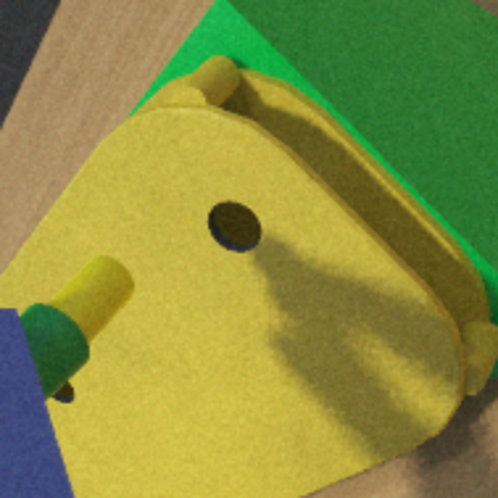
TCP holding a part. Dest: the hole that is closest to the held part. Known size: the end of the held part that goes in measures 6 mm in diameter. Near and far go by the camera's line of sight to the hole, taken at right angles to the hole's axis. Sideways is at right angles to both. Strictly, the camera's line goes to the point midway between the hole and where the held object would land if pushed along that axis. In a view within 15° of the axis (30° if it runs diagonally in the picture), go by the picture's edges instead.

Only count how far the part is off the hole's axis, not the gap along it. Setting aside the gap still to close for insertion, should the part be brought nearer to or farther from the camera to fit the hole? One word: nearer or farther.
farther

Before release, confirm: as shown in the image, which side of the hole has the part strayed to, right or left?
Left

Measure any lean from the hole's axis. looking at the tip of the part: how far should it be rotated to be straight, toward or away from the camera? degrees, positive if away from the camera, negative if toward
+4°

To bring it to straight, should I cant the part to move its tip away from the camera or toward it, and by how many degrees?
Tip away from the camera, 4°
